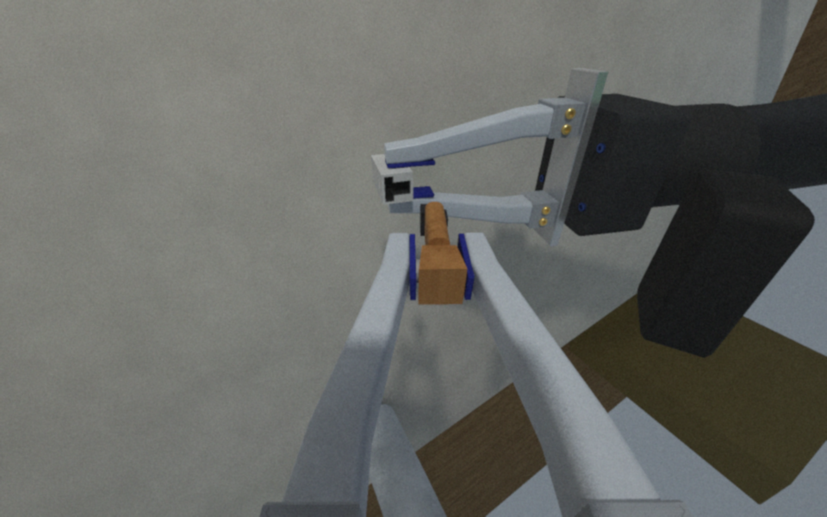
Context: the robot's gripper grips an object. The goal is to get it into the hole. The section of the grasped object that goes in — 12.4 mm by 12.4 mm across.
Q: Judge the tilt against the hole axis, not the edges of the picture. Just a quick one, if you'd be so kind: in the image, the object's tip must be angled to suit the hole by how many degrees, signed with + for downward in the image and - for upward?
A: +4°

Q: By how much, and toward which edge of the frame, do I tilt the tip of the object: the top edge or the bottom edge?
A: 4° toward the bottom edge

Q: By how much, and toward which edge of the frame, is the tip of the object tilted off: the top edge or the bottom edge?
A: 4° toward the top edge

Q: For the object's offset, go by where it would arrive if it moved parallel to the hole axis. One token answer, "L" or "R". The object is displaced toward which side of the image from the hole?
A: R

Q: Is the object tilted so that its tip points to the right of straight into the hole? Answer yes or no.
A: yes

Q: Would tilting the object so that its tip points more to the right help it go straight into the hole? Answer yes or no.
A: no

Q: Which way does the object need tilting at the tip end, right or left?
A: Left

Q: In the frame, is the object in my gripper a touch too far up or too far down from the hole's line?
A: down

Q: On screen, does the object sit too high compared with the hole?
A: No
